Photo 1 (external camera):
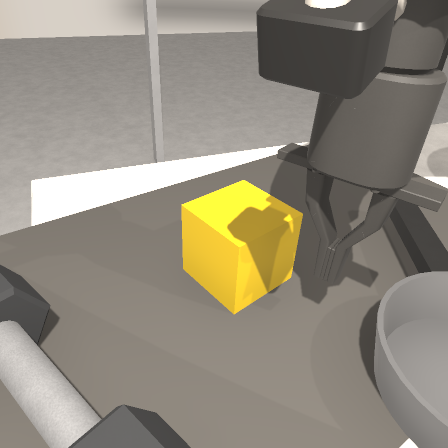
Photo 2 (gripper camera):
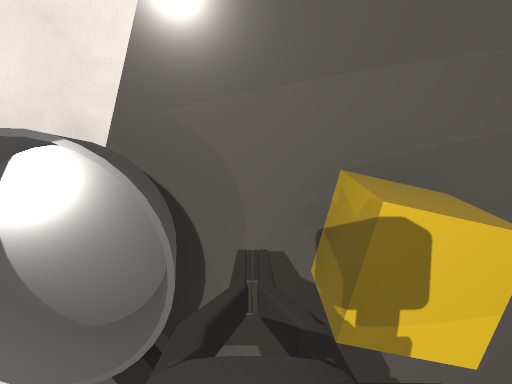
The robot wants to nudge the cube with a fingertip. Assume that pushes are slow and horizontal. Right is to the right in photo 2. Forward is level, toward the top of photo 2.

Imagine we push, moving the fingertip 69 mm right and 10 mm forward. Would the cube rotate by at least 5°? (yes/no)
yes

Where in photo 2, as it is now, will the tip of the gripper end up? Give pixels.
(400, 243)
